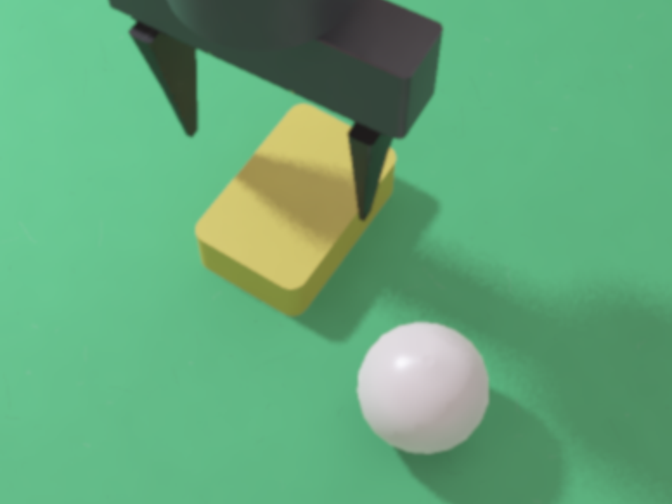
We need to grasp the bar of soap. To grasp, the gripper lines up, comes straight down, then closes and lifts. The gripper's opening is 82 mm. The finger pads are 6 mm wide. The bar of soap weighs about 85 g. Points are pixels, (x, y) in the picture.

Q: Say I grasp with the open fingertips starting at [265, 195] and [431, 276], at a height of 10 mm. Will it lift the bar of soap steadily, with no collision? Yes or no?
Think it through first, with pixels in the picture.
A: Way in: a finger hits the bar of soap at [263, 171].
Answer: No
